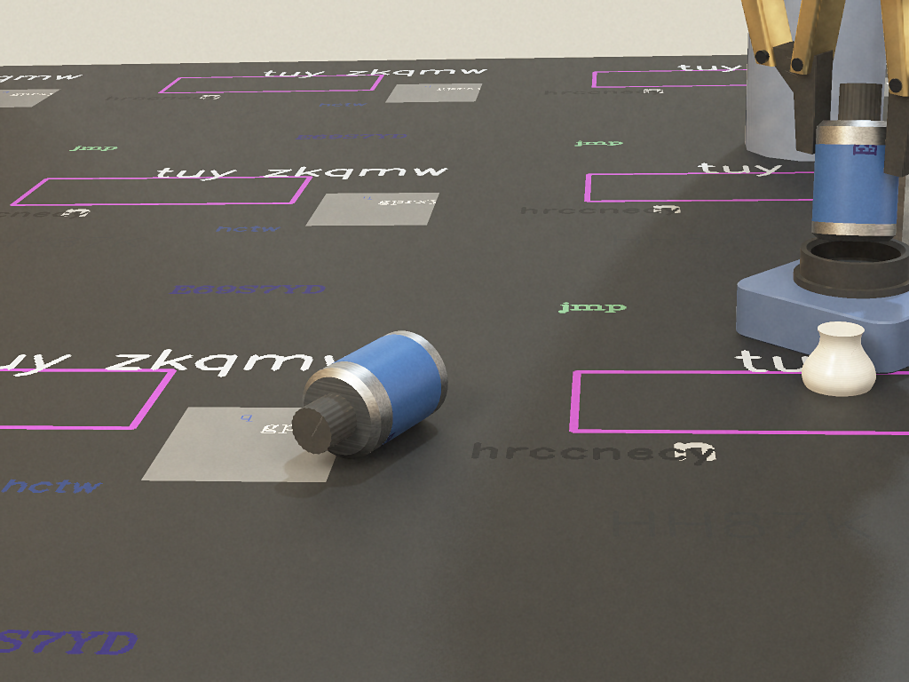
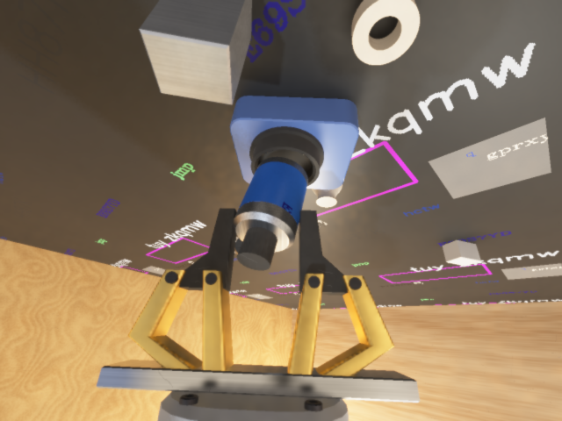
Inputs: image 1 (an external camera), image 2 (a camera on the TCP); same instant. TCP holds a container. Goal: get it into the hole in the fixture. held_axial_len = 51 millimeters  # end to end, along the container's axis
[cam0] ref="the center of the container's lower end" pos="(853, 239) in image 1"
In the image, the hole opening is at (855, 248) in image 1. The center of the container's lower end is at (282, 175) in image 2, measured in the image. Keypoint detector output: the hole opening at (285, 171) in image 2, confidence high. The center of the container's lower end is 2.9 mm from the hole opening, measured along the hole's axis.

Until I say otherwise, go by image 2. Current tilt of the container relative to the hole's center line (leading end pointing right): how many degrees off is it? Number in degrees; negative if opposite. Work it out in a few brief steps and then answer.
Leading end at (282, 175)
50 mm back along its center line: (253, 260)
If it were straight, that would be at (272, 272)
The difference has a component of 18.7 px left
At about 2.48 px/mm, that's 18.7 / 2.48 = 7.5 mm
Its tail end leans asin(7.5 / 50) = 9° that way, so its leading end points right
=> 9

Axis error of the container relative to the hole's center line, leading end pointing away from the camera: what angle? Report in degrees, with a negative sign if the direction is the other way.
11

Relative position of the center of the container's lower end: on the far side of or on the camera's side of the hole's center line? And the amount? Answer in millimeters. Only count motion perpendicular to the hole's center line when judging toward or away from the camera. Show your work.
Image 2: leading end at (282, 175), hole at (285, 171)
Image 1: leading end at (853, 239), hole at (855, 248)
Let g be the gap along the axis, d the offset away from image 2's camera, and s the offset to the right in image 2
s ≈ -0.9 mm
In image 2 it looks 2.5 mm out along the axis: 0.79 g + 0.61 d = 2.5
In image 1 it looks 2.8 mm out along the axis: 0.96 g - 0.22 d - 0.18 s = 2.8
Solving: g = 2.8 mm, d = 0.4 mm
=> far side, 0.4 mm
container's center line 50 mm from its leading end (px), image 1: (860, 86)
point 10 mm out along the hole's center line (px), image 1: (857, 219)
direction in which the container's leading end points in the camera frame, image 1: [-0.02, 0.99, 0.11]
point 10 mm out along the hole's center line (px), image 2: (283, 187)
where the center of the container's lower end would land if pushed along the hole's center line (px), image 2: (283, 171)
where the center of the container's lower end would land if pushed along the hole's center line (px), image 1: (852, 248)
